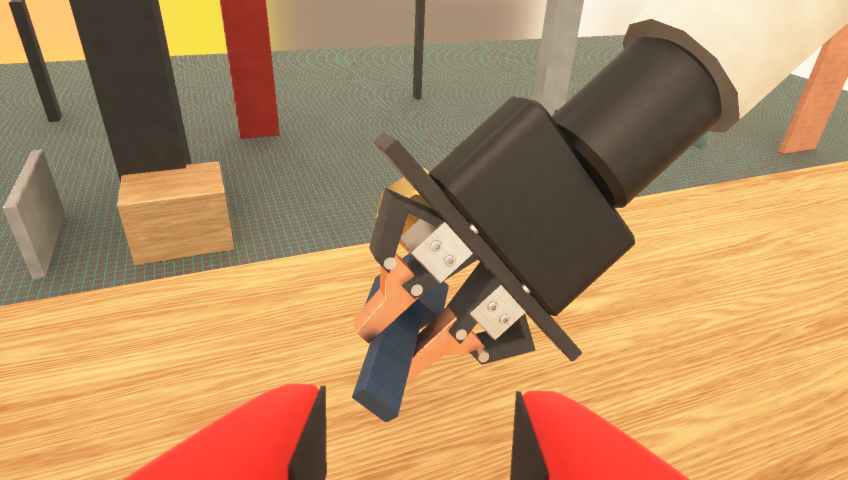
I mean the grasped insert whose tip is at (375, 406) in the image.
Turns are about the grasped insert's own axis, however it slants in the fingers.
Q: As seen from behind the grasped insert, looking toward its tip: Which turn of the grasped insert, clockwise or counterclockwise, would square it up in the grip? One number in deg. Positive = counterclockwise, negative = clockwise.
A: 6
